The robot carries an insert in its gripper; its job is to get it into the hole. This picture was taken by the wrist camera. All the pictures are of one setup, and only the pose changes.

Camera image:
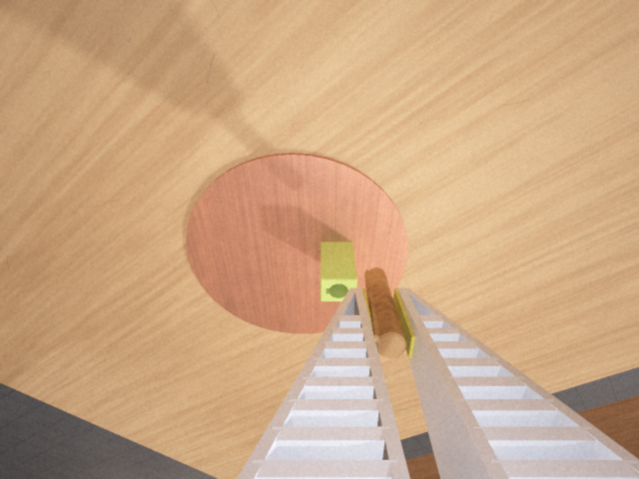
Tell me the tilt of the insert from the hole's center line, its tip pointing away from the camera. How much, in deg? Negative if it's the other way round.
20.2
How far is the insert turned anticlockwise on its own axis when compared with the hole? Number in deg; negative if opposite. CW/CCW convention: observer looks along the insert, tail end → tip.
-23.2
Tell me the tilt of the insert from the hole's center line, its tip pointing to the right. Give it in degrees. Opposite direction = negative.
1.7
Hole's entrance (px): (338, 291)
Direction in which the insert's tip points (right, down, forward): [0.08, -0.28, 0.96]

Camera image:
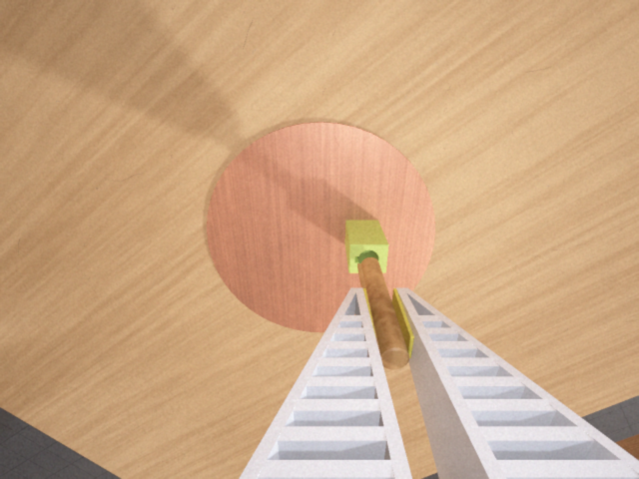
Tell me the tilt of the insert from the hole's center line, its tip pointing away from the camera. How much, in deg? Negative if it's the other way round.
0.0
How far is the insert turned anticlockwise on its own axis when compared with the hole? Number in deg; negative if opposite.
0.0
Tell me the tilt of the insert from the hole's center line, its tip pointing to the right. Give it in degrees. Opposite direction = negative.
0.0
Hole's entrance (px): (368, 259)
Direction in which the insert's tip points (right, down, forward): [0.00, -0.44, 0.90]

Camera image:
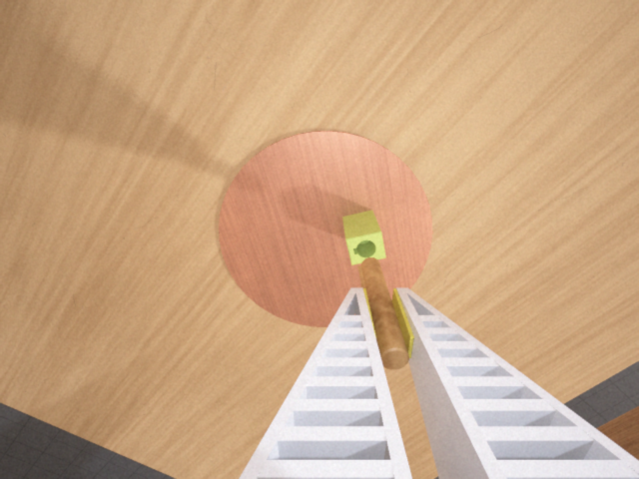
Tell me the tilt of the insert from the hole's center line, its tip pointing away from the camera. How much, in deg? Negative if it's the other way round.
0.0
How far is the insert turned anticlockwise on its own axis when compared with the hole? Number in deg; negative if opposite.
0.0
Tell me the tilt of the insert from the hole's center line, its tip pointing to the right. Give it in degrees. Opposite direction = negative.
0.1
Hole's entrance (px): (366, 249)
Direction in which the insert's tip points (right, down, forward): [0.00, -0.44, 0.90]

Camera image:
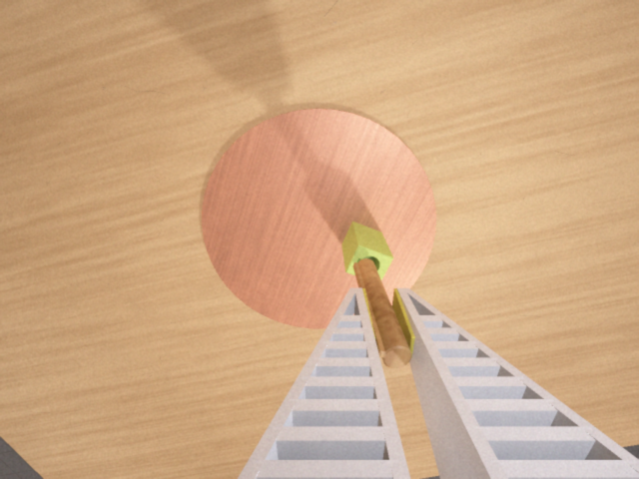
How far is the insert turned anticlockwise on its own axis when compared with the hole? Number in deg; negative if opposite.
5.4
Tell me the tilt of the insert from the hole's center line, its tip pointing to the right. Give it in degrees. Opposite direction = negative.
-2.1
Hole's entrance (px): (369, 265)
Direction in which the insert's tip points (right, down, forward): [-0.05, -0.42, 0.91]

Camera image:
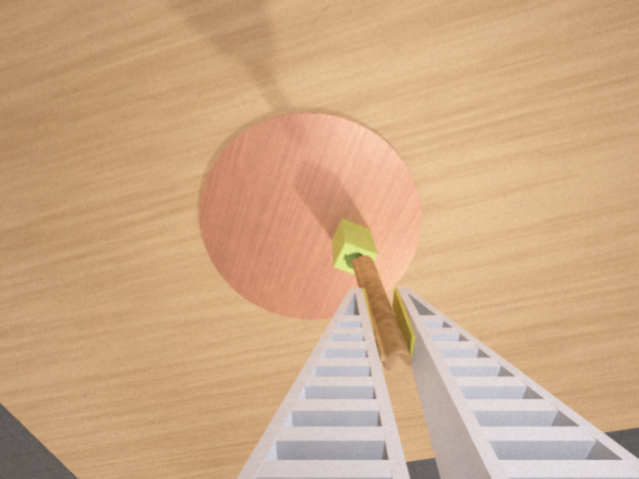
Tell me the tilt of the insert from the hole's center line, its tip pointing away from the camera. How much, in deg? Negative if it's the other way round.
-2.7
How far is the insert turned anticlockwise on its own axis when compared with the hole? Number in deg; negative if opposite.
2.3
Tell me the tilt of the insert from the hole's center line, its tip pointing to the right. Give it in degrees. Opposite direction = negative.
-3.1
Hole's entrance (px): (355, 260)
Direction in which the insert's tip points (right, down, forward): [-0.06, -0.47, 0.88]

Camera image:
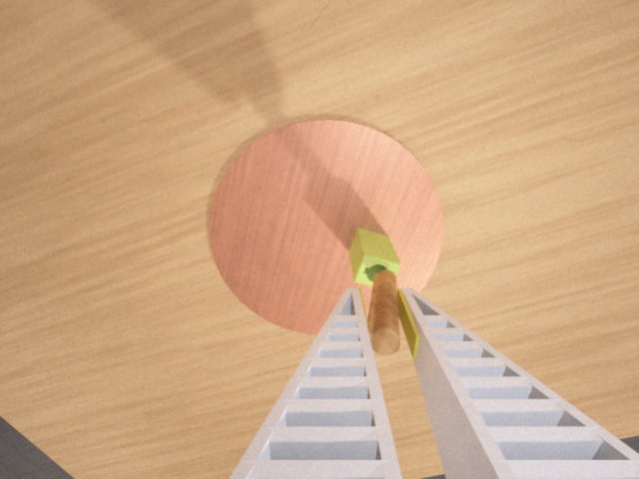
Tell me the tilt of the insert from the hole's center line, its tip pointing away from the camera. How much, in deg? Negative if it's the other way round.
15.0
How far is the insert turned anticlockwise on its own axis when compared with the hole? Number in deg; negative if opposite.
0.3
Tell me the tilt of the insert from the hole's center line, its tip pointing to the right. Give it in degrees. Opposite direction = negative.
6.6
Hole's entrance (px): (377, 273)
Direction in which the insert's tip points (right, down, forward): [0.19, -0.24, 0.95]

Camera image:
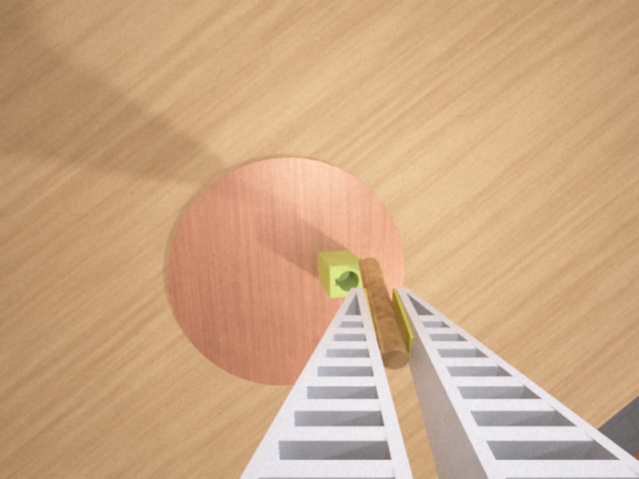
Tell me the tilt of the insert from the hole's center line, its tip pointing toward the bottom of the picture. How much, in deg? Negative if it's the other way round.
-14.8
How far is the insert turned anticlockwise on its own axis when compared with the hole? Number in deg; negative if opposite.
-30.3
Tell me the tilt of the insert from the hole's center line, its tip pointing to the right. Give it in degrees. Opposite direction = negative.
9.9
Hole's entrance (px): (348, 281)
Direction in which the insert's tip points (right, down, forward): [0.00, -0.44, 0.90]

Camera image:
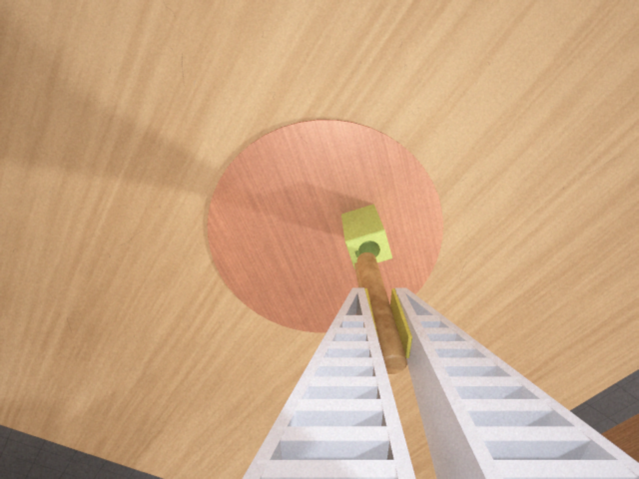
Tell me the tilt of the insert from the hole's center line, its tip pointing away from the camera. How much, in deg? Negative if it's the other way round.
-3.3
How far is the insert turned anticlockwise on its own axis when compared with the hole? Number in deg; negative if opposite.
7.7
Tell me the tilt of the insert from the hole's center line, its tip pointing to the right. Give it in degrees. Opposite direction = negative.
-0.3
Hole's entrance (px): (369, 250)
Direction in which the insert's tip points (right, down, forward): [-0.03, -0.52, 0.85]
